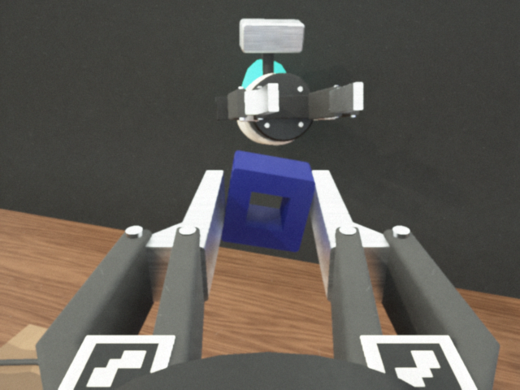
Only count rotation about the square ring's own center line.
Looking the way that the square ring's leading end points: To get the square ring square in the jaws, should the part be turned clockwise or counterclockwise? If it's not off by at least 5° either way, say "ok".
Counterclockwise

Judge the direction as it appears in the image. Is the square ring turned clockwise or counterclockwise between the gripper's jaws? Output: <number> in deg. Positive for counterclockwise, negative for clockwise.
-11

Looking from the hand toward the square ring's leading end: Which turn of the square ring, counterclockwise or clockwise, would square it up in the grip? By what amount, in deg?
11° counterclockwise
